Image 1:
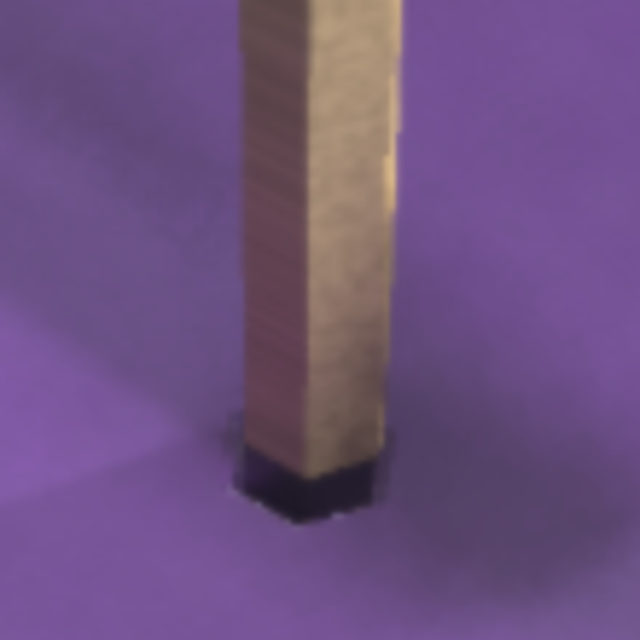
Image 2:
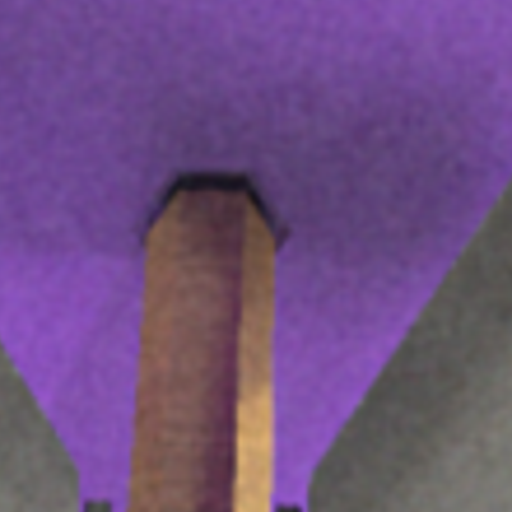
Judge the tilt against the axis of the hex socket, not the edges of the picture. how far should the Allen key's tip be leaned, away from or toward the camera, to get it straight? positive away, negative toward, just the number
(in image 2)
+2°

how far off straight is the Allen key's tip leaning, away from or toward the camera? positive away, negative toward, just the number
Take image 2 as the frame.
-2°

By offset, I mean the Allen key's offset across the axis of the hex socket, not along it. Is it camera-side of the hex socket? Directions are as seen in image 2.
Yes.

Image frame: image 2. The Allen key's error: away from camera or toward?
Toward the camera.

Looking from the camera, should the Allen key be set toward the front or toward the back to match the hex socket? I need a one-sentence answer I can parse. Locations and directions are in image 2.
It should be set toward the back.
